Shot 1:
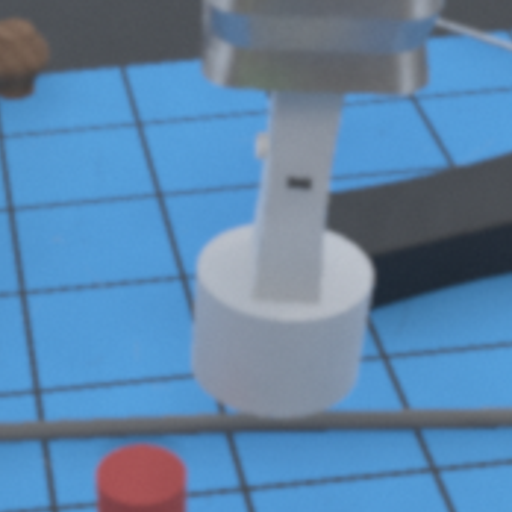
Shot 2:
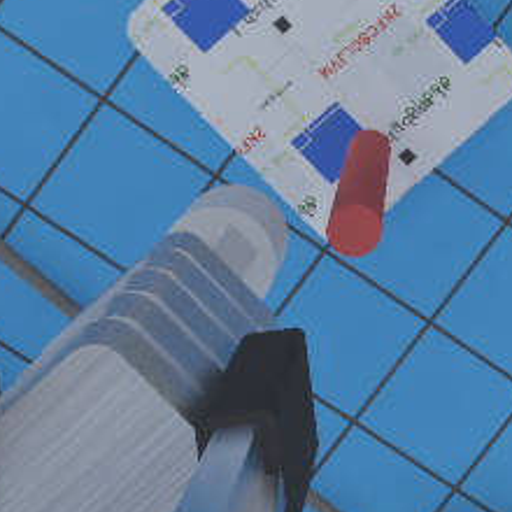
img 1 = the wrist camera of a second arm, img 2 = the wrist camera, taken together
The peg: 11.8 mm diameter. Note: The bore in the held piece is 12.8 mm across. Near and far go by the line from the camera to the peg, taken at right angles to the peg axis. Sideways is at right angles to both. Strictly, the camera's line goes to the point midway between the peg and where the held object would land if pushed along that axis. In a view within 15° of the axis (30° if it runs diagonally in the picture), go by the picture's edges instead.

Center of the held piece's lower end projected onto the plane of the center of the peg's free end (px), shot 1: [271, 393]
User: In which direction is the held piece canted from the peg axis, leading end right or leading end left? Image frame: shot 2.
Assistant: Right
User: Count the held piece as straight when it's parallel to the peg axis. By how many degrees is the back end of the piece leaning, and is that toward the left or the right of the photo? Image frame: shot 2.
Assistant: 2°, toward the left.
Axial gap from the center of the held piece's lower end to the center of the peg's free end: 4.6 mm
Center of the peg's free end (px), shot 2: [354, 230]
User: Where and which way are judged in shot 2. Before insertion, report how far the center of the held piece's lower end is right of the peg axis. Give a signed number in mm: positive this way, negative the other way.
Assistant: -23.0
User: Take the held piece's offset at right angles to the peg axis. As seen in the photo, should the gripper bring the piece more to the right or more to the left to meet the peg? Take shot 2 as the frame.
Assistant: It should bring it more to the right.
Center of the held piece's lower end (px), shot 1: [273, 366]
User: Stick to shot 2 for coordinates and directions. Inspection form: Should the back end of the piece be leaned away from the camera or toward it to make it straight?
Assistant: The back end should be leaned 2° away from the camera.
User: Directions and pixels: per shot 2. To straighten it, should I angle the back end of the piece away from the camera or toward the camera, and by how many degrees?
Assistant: Away from the camera, 2 degrees
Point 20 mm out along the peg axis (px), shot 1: [139, 348]
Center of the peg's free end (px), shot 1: [141, 474]
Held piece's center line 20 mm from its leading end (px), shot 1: [288, 239]
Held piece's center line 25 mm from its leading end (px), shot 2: [204, 282]
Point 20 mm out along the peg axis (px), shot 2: [346, 267]
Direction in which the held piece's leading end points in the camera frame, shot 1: [0.01, 0.73, 0.68]
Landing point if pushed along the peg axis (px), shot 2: [238, 229]
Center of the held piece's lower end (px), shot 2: [234, 236]
